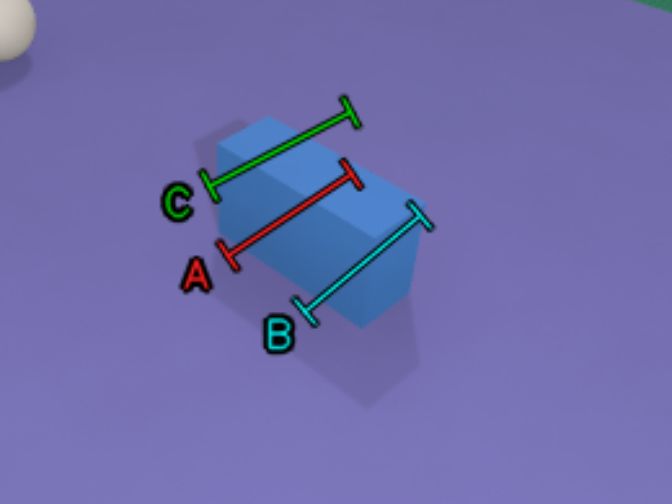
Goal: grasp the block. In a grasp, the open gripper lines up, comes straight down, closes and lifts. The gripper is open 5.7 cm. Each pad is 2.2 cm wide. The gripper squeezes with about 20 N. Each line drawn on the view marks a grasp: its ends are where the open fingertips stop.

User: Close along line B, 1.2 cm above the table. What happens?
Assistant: It's held firmly, and lifts cleanly.
